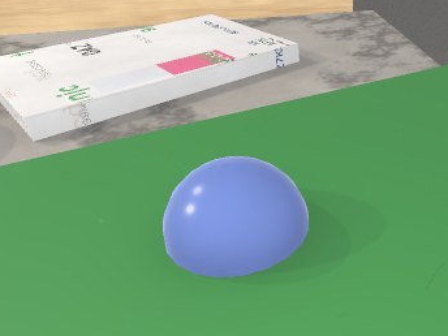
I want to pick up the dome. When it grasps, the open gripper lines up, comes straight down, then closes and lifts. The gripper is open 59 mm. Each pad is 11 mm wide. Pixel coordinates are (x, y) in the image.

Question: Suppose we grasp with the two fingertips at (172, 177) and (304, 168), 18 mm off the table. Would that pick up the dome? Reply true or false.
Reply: false
